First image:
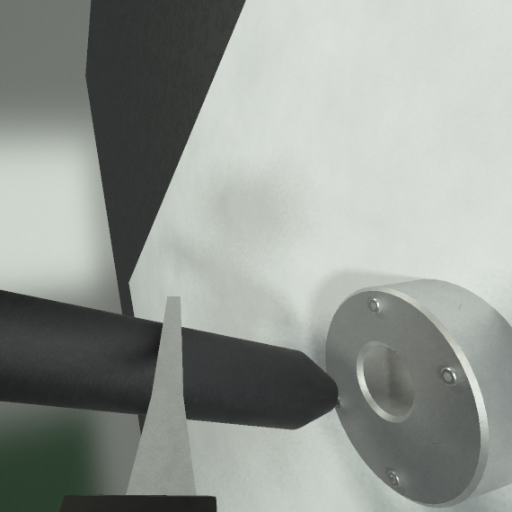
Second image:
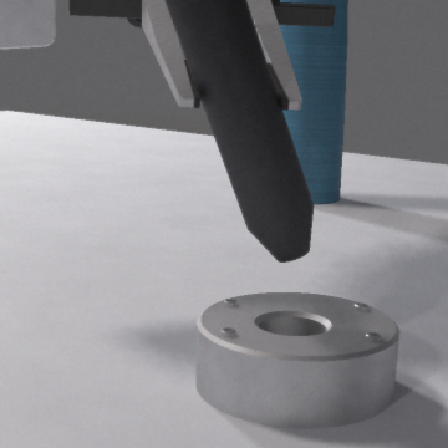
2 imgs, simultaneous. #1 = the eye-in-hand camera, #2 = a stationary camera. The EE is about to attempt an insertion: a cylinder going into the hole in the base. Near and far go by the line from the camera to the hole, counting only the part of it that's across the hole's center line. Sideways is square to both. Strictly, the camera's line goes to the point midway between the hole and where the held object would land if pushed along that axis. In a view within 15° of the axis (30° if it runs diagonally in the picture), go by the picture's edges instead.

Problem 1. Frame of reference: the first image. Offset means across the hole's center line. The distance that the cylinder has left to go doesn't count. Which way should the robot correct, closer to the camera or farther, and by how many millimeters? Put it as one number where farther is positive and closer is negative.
+1.2 mm

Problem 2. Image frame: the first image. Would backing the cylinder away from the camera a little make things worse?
No

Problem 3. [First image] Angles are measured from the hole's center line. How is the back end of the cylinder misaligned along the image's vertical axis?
Tilted up

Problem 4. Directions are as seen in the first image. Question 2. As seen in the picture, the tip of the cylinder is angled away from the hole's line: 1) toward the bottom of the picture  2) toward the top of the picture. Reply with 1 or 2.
1

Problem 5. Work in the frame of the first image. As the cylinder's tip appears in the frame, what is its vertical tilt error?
Tip tilted down

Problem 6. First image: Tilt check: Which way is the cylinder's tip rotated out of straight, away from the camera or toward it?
The tip is rotated 15.8° away from the camera.

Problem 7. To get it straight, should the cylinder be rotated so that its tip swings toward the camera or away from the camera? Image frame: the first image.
Toward the camera

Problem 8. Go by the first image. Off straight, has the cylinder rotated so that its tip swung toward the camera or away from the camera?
Away from the camera
